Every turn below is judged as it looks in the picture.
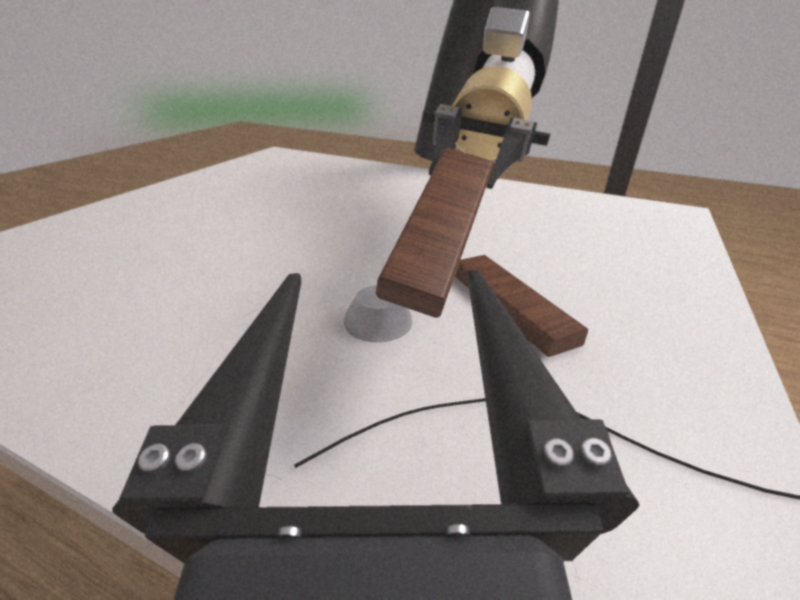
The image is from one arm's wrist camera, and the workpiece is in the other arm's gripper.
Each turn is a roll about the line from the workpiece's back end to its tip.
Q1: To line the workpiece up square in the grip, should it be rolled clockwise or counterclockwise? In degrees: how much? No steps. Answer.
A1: counterclockwise, 6°
